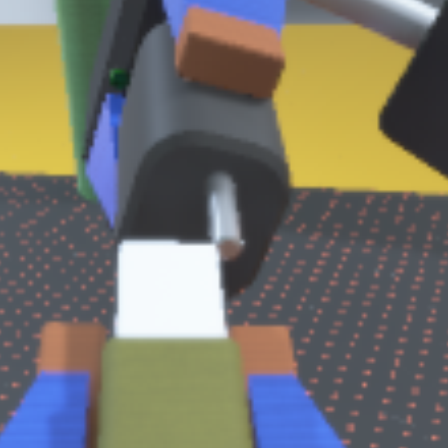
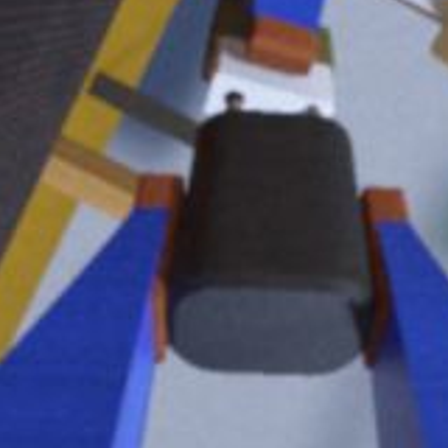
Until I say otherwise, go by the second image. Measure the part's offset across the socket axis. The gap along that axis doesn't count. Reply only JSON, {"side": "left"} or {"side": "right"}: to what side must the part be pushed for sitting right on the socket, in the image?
{"side": "left"}

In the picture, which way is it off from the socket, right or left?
right

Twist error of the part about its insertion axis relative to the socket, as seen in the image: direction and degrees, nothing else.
counterclockwise 14°

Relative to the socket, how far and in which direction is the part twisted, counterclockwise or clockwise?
It's twisted 14° counterclockwise.

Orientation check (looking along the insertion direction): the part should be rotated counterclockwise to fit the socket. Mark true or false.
False

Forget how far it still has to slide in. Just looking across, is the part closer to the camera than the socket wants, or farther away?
closer

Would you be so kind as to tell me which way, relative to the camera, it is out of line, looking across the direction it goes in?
Toward the camera
